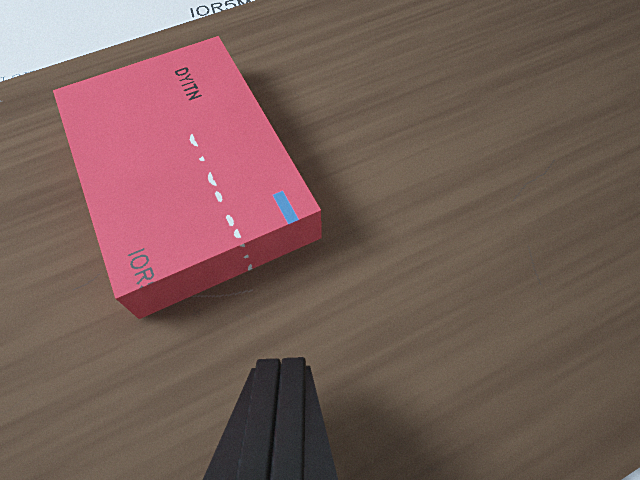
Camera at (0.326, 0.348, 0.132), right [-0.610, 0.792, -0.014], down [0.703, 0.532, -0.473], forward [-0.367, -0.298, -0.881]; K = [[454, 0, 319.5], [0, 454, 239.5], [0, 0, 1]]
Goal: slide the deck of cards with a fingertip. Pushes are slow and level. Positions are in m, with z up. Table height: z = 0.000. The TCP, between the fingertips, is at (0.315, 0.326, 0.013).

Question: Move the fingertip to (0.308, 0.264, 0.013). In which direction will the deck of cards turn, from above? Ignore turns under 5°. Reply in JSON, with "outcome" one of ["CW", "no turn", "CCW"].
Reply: {"outcome": "CW"}
